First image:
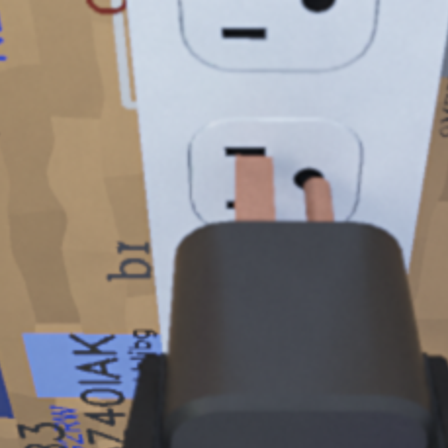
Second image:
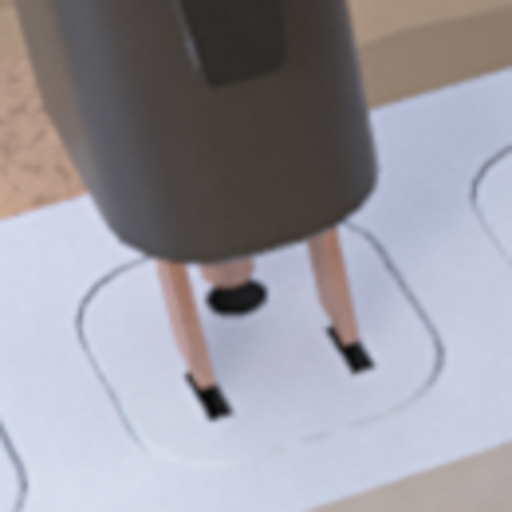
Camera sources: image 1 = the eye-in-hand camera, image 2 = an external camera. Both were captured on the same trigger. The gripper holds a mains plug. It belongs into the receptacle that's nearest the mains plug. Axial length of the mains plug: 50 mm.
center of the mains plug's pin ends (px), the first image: (282, 185)
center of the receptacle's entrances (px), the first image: (274, 178)
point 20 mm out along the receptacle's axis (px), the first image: (276, 266)
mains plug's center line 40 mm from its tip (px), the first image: (294, 386)
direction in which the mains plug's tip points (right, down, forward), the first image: [-0.01, -0.63, 0.78]
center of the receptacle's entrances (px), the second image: (259, 336)
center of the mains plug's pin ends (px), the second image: (250, 311)
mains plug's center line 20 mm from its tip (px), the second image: (205, 119)
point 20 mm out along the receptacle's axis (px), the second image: (215, 147)
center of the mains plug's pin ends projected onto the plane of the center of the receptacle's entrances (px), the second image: (253, 327)
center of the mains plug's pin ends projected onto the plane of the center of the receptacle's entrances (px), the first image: (282, 178)
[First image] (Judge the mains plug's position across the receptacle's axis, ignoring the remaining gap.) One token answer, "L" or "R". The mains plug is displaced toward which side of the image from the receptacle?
R
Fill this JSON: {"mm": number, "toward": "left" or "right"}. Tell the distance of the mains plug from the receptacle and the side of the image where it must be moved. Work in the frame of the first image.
{"mm": 1.4, "toward": "left"}
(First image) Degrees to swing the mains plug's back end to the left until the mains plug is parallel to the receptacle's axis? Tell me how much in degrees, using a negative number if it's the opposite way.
1
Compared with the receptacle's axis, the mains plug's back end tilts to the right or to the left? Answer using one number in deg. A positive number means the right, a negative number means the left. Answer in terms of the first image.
1
